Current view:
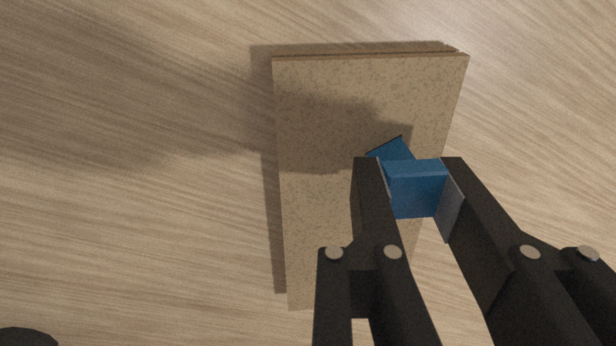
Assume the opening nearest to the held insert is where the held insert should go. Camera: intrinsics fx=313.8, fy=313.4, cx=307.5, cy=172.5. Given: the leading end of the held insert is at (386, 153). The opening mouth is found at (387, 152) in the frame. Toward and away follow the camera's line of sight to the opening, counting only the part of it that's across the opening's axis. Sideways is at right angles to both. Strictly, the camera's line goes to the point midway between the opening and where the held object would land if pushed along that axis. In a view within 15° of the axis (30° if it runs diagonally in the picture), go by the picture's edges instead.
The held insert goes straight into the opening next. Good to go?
Yes. It's lined up and straight, so push it straight in.
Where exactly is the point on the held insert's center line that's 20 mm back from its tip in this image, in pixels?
(401, 178)
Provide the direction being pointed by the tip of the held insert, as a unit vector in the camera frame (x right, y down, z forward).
[-0.10, -0.57, 0.81]
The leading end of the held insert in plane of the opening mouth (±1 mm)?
yes
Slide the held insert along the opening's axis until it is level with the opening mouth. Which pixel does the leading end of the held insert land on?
(386, 152)
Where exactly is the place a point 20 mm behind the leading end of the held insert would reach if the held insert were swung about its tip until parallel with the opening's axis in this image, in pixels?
(401, 178)
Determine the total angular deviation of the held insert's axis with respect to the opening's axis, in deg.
0 degrees
